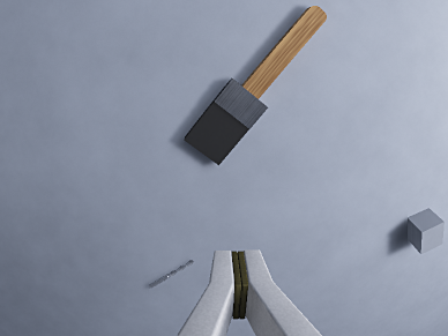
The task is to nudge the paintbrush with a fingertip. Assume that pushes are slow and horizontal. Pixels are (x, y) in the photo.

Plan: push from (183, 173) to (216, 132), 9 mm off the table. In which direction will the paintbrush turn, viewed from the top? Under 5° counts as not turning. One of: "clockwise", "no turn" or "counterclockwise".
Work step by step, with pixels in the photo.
In the photo, it goes mostly up.
The center of mass is at (250, 91).
The push's line passes through the center of mass.
Pushing up, through the center of mass, slides it with almost no turn.
Answer: no turn
